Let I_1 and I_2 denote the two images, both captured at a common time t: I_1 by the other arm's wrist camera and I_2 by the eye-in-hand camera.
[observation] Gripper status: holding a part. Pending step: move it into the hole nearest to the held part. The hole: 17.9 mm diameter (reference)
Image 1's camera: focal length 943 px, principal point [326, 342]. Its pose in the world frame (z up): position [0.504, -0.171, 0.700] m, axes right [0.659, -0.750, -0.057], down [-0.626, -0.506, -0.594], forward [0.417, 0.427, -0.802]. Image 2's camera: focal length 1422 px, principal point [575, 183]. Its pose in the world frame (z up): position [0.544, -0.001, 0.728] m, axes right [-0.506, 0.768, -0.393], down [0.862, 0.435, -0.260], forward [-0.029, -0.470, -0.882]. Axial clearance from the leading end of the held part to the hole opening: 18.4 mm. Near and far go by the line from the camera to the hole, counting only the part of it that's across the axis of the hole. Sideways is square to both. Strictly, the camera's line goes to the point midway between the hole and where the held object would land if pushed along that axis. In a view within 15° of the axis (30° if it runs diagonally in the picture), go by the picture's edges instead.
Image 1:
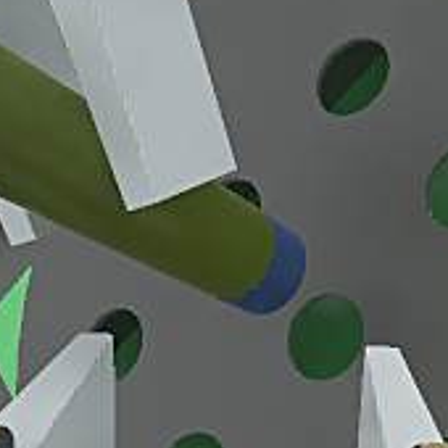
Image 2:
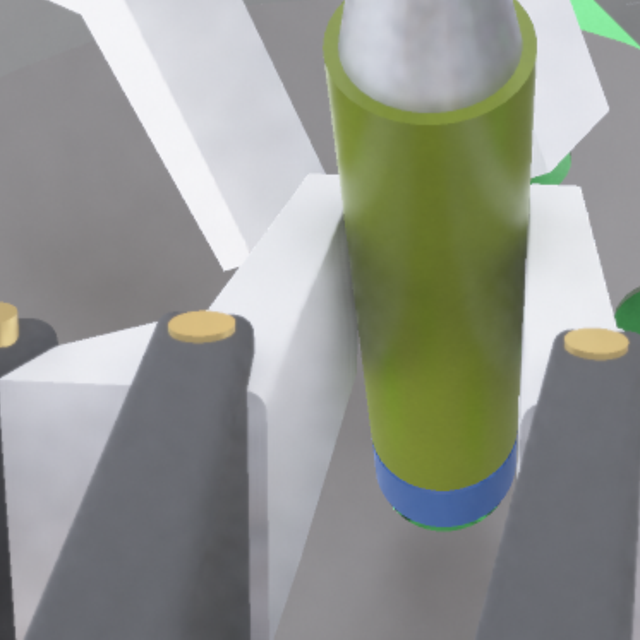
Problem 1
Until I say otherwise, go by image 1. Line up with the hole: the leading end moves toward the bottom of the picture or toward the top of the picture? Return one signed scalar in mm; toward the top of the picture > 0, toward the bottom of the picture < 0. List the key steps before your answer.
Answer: Leading end at [269, 271], hole at [324, 336]
Gap along the axis ≈ 18.4 mm
Pushed straight in, it lands at [320, 299]
Its miss has a component of 31.3 px toward the top of the picture
Scale that way ≈ 5.01 px/mm
Offset = 31.3 / 5.01 = 6.2 mm
So: -6.2
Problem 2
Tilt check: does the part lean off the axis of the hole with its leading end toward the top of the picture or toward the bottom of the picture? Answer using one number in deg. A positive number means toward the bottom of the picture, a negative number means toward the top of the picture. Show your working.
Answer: Leading end at [269, 271]
50 mm back along its center line: [70, 162]
If it were straight, that would be at [70, 162]
The difference has a component of 0.2 px toward the bottom of the picture
At about 7.08 px/mm, that's 0.2 / 7.08 = 0.0 mm
Its rear end leans asin(0.0 / 50) = 0° that way
So: 0
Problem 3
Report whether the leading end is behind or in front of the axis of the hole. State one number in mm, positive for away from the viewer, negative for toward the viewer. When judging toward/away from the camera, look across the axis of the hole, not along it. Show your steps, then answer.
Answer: Image 1: leading end at [269, 271], hole at [324, 336]
Image 2: leading end at [446, 464], hole at [446, 470]
Let g be the gap along the axis, d the offset away from image 1's camera, and s the offset downward in image 1
s ≈ -6.2 mm
In image 1 it looks 14.6 mm out along the axis: 0.57 g + 0.82 d + 0.02 s = 14.6
In image 2 it looks 0.7 mm out along the axis: 0.43 g - 0.57 d + 0.7 s = 0.7
Solving: g = 18.5 mm, d = 5.1 mm
So: 5.1
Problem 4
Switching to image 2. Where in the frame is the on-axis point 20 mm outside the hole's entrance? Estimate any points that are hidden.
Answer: [443, 401]
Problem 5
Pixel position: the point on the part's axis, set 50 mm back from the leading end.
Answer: [437, 235]
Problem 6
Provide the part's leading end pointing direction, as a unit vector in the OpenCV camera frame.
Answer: [-0.06, 0.61, 0.79]
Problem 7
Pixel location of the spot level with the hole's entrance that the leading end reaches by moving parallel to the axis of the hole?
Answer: [448, 525]
